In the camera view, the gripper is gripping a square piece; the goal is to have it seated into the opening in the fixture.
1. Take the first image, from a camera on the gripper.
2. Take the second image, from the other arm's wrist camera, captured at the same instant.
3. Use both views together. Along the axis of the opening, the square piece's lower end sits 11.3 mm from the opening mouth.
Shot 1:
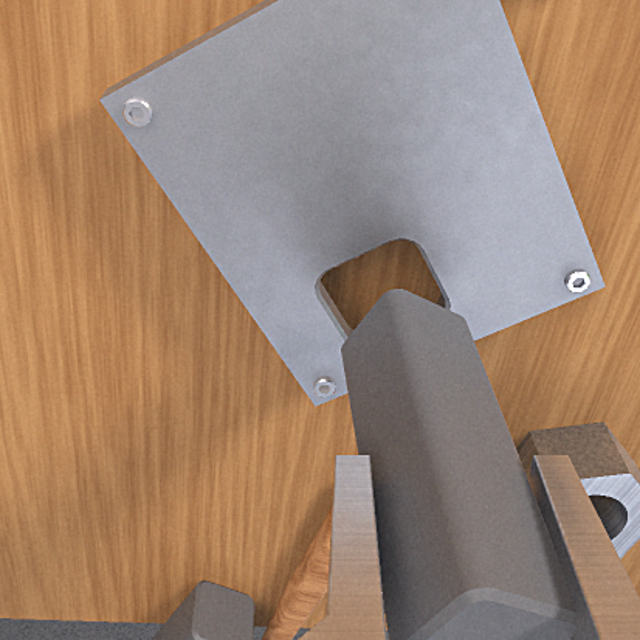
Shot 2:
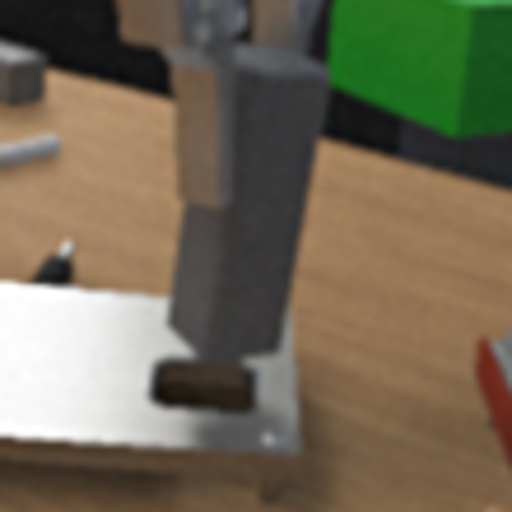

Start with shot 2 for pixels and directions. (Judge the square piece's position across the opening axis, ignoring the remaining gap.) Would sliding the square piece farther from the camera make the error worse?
Yes

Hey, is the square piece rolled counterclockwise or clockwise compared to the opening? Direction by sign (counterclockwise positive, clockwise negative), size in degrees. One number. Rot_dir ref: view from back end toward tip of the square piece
+31

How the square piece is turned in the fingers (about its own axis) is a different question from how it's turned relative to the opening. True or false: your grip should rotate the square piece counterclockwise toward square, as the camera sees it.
True

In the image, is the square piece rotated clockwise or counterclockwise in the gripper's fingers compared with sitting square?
clockwise

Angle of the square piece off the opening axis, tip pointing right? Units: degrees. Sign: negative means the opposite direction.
-5

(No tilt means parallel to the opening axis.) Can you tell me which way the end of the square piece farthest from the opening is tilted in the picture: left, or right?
Right

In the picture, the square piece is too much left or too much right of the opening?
Too much right

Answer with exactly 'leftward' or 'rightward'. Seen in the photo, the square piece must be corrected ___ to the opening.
leftward

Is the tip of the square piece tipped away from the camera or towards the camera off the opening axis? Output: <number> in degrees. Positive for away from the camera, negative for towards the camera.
-1
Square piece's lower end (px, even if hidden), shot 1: (402, 334)
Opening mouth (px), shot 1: (383, 298)
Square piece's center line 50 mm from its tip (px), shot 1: (455, 526)
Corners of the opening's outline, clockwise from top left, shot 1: (311, 280), (411, 235), (453, 315), (358, 356)
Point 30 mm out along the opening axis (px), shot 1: (400, 382)
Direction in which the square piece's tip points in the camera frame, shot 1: [-0.08, -0.58, 0.81]
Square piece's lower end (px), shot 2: (222, 340)
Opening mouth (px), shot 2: (205, 383)
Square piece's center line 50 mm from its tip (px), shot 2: (254, 144)
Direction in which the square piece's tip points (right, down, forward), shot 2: [-0.14, 0.91, 0.39]
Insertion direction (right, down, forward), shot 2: [-0.06, 0.91, 0.41]
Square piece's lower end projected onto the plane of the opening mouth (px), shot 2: (219, 381)
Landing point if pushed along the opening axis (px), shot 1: (396, 306)
